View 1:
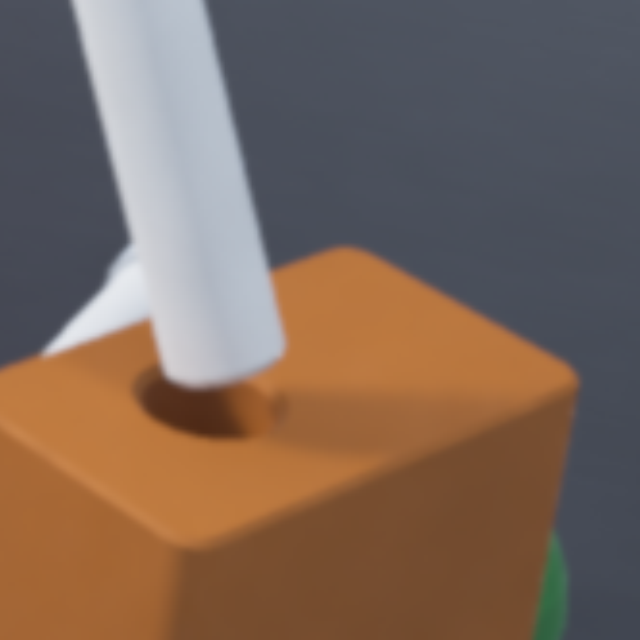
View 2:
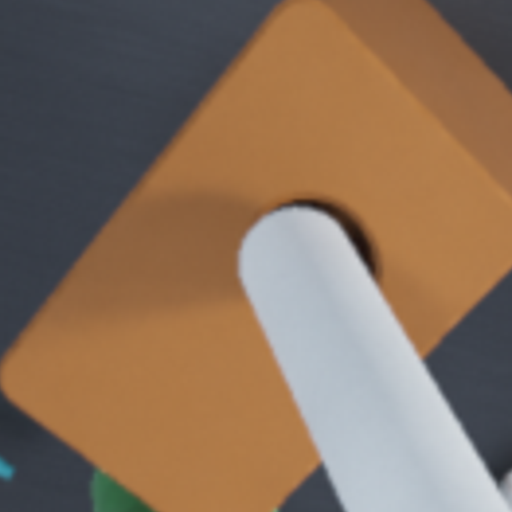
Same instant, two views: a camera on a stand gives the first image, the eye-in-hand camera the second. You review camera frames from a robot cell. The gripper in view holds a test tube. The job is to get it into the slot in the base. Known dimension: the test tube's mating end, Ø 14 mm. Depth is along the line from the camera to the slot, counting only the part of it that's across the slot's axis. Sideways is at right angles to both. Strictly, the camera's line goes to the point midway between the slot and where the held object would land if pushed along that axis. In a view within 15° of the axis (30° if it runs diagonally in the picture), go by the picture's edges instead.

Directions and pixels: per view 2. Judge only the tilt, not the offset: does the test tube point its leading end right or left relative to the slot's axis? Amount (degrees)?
left, 23 degrees
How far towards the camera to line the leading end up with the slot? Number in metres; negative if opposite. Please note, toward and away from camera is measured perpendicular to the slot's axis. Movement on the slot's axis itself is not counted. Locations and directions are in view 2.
-0.0015
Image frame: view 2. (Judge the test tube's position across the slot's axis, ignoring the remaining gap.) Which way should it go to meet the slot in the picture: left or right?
Right
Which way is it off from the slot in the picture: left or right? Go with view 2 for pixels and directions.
Left
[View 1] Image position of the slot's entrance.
(210, 398)
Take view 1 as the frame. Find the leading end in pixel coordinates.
(227, 365)
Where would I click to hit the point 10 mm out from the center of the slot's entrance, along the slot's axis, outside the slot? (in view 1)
(221, 321)
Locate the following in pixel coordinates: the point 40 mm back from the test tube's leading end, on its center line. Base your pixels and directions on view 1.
(145, 30)
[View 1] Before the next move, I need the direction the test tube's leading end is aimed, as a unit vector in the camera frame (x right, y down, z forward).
[0.24, 0.96, 0.14]
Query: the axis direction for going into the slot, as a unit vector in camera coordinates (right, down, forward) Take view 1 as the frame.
[-0.11, 0.94, 0.33]
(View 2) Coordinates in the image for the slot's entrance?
(311, 265)
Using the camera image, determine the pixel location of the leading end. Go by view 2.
(294, 260)
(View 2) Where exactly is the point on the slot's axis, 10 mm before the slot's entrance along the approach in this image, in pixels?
(300, 289)
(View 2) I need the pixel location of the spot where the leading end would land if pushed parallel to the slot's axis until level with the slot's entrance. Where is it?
(300, 246)
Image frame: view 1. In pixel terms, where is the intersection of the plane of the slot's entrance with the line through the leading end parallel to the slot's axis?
(220, 410)
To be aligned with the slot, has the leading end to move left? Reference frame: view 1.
yes
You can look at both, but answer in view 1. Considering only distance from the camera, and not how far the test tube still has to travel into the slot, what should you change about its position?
Move it farther from the camera
